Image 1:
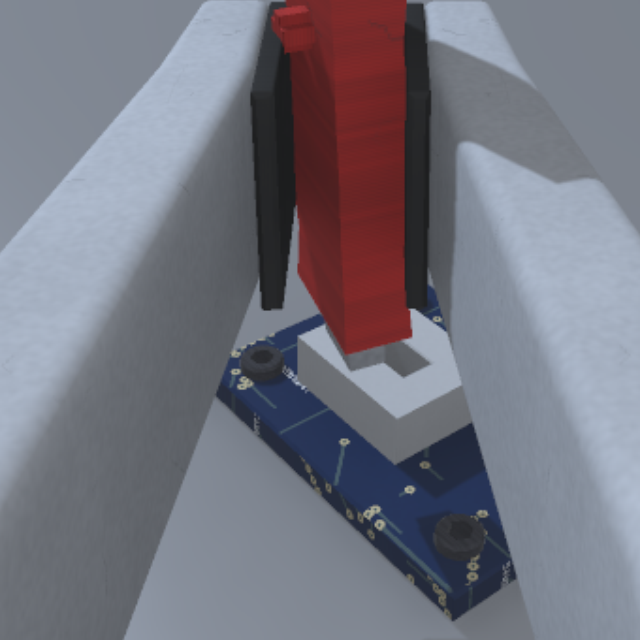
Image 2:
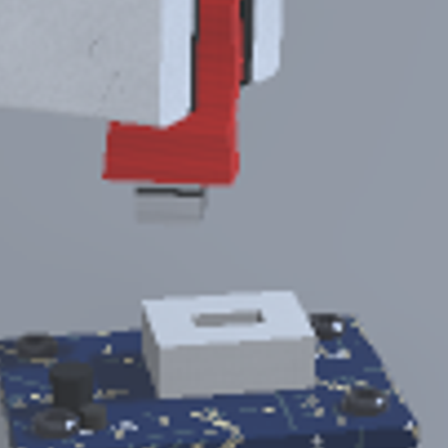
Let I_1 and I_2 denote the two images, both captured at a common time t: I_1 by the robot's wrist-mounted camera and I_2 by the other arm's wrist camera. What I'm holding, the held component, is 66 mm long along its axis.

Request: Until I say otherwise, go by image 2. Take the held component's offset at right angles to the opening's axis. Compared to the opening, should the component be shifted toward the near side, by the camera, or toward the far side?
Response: Toward the near side, 9.8 mm.
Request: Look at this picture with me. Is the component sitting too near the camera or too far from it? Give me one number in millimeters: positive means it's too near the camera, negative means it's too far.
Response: -9.8 mm
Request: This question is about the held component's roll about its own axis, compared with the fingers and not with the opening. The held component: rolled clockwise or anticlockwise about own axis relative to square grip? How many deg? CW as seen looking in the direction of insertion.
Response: 21.0 degrees anticlockwise
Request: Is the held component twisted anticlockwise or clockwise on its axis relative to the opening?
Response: Clockwise
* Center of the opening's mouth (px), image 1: (395, 351)
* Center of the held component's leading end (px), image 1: (354, 346)
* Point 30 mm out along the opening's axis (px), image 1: (405, 137)
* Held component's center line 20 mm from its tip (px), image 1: (348, 193)
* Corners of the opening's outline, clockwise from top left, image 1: (359, 341), (387, 328), (432, 362), (403, 376)
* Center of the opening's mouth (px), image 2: (227, 318)
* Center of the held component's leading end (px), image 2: (170, 220)
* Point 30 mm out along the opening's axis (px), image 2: (230, 76)
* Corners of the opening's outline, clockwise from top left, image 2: (190, 313), (258, 308), (264, 322), (195, 327)
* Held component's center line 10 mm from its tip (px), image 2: (172, 141)
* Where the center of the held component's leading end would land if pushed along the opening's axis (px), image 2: (170, 289)
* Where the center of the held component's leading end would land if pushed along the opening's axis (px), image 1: (352, 410)
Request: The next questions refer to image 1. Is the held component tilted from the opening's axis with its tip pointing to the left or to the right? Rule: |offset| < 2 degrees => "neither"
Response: Right
